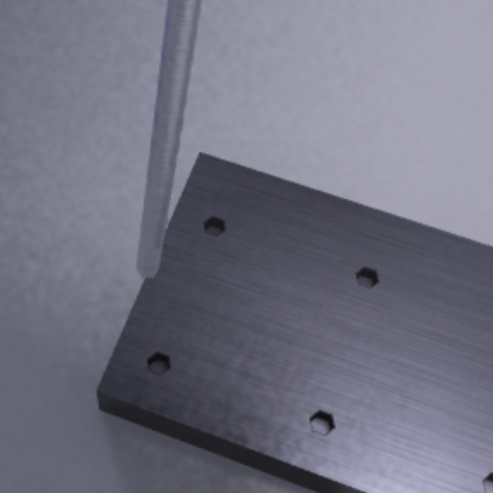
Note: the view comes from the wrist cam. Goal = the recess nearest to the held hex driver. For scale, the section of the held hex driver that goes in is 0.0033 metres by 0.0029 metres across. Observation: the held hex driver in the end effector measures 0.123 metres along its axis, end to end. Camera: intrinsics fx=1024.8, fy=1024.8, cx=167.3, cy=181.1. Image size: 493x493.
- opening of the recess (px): (159, 362)
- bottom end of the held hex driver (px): (147, 269)
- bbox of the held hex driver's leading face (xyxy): [136, 260, 158, 278]
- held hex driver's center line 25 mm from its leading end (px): (159, 186)
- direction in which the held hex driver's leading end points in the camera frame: [-0.07, 0.48, 0.88]
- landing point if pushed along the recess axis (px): (150, 365)

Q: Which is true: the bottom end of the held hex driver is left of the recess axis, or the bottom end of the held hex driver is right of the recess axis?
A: left

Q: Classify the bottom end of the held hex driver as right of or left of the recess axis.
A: left

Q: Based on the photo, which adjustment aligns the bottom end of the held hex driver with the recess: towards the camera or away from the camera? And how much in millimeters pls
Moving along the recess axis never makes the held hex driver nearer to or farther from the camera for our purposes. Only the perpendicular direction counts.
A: 0 mm

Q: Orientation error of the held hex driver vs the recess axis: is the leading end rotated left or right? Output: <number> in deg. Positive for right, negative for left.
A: -4.0

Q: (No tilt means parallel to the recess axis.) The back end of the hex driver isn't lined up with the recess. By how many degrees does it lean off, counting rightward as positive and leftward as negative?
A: +4.0°

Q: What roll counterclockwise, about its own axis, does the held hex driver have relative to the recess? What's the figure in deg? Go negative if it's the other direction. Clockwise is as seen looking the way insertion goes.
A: 22.5

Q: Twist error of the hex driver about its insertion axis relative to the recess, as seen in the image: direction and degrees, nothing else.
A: counterclockwise 22.5°

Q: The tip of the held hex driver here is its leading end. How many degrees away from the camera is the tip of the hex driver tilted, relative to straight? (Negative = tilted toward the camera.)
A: 2.1°

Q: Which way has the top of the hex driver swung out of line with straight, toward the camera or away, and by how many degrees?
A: Toward the camera, 2.1°
